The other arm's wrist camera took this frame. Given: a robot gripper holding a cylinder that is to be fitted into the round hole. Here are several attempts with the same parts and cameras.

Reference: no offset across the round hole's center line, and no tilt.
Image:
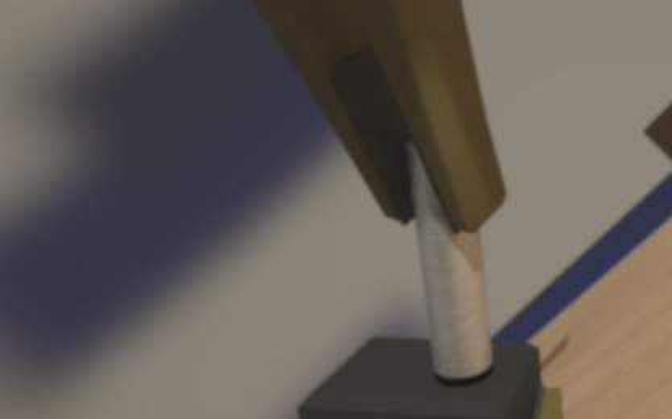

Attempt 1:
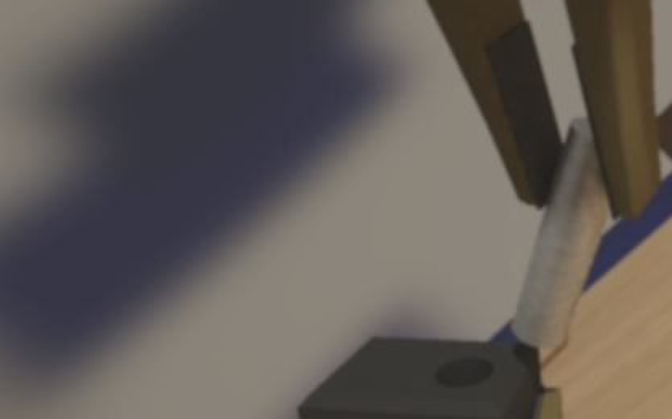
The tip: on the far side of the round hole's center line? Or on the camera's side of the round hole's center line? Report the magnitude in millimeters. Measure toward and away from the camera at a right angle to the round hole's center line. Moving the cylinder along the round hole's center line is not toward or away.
Far side, 1 mm
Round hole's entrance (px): [464, 371]
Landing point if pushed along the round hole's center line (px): [541, 359]

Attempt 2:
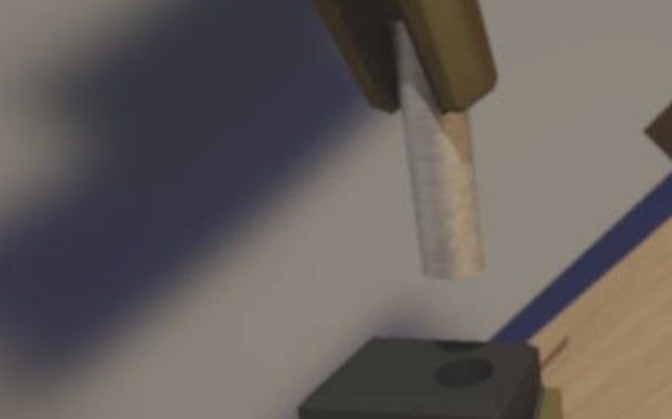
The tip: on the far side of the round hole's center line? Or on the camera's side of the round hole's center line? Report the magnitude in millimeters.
0 mm
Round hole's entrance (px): [464, 371]
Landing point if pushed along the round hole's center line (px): [464, 372]

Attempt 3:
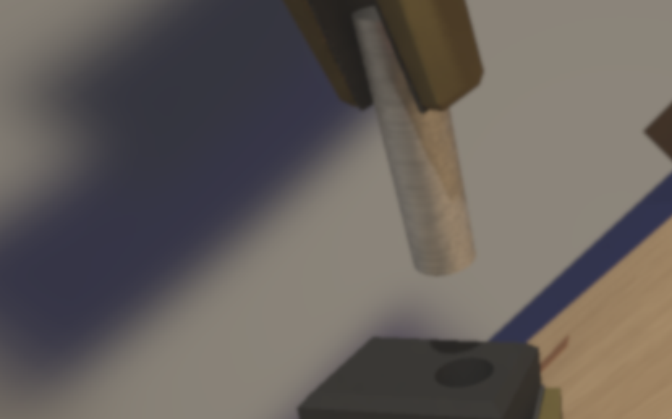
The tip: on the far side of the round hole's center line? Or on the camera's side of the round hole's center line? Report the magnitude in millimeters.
Camera's side, 1 mm
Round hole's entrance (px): [464, 371]
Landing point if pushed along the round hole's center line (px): [458, 375]

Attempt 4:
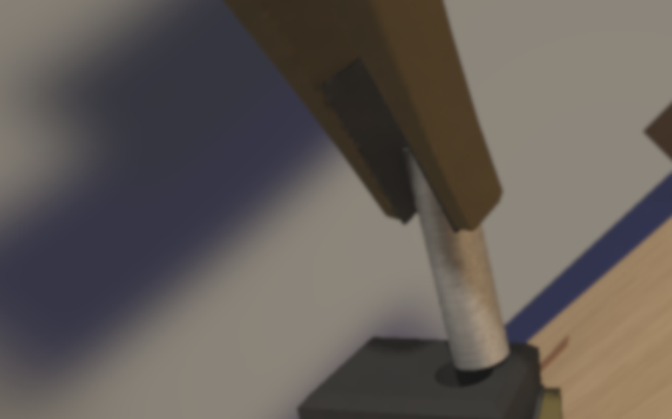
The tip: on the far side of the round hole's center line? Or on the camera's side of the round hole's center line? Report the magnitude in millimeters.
Far side, 3 mm
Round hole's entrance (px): [464, 371]
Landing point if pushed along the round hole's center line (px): [482, 361]

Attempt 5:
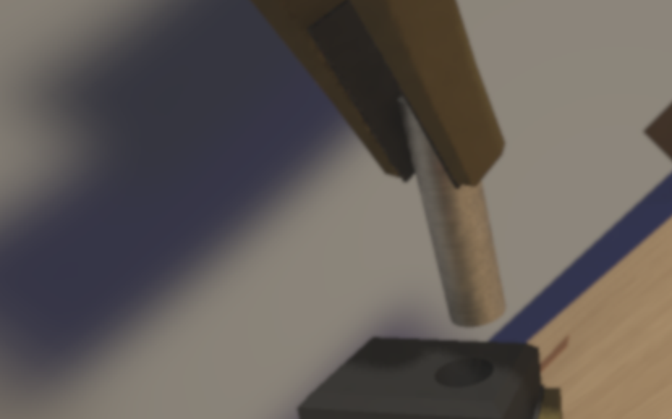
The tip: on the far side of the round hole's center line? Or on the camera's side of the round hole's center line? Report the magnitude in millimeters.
Far side, 4 mm
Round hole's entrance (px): [464, 371]
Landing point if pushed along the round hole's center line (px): [482, 358]
